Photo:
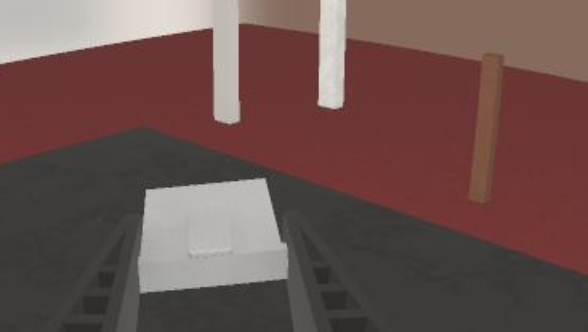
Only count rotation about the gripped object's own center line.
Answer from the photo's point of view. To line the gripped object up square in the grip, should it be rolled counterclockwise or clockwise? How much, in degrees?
4 degrees clockwise

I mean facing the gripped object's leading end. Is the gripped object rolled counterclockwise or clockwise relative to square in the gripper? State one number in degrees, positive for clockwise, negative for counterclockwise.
4
